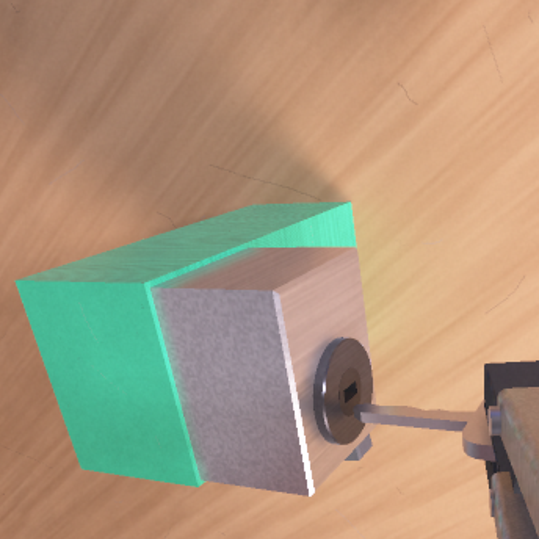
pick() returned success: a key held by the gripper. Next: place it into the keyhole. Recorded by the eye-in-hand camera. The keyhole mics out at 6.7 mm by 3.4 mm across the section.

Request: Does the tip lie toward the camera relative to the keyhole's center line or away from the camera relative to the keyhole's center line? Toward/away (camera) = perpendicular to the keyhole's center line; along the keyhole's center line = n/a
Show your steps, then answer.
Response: Tip at (355, 410), keyhole at (350, 392)
Gap along the axis ≈ 1.1 mm
Pushed straight in, it lands at (351, 410)
Its miss has a component of 2.7 px away from the camera
Scale that way ≈ 1.85 px/mm
Offset = 2.7 / 1.85 = 1.5 mm
Answer: Away
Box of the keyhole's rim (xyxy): [343, 380, 357, 404]
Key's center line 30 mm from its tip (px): (471, 421)
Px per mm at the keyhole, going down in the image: 4.1
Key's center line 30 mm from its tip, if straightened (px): (471, 422)
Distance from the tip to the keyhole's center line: 4.8 mm
